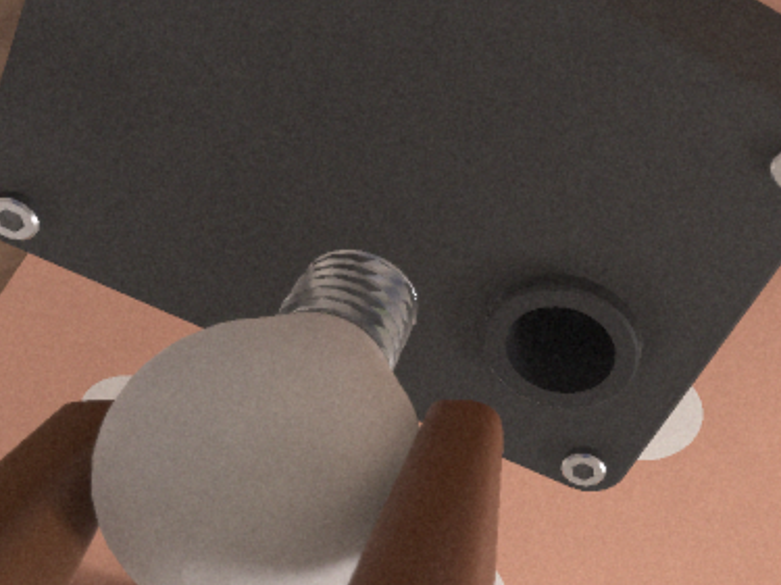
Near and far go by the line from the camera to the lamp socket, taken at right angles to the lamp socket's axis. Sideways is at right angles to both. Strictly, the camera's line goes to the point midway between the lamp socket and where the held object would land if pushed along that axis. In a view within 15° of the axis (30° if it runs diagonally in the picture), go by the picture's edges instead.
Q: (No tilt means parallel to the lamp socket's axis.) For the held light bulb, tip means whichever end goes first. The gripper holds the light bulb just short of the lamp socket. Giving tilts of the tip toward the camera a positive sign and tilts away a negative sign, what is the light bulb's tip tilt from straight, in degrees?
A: -2°
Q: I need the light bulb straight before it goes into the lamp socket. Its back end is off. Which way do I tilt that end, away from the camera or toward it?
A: Away from the camera.
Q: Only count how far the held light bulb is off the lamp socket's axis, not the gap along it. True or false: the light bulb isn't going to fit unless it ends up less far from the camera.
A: False
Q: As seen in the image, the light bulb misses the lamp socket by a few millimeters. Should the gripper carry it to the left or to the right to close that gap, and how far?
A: To the right, 22 mm
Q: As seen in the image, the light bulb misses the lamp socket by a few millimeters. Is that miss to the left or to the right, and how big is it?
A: To the left, 22 mm
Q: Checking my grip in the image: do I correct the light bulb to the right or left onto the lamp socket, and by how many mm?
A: Right, 22 mm
